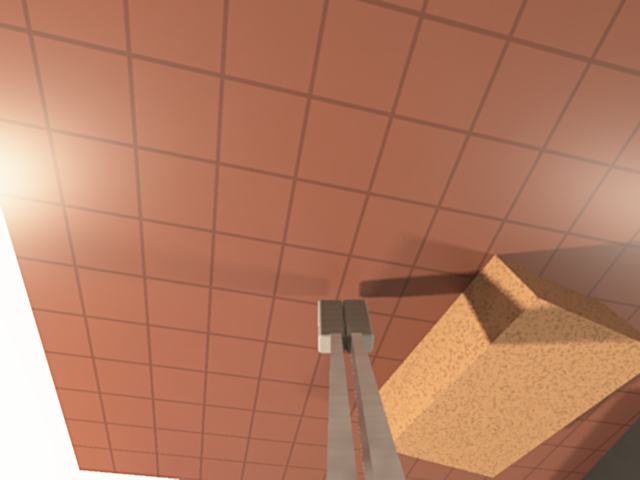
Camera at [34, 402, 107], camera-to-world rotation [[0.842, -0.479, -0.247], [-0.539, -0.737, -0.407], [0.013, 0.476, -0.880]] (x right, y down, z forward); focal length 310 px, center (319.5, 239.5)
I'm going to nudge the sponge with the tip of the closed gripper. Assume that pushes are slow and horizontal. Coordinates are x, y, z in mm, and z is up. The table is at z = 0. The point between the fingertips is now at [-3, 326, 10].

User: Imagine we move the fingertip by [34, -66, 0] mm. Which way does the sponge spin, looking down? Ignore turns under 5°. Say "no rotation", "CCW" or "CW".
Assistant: no rotation
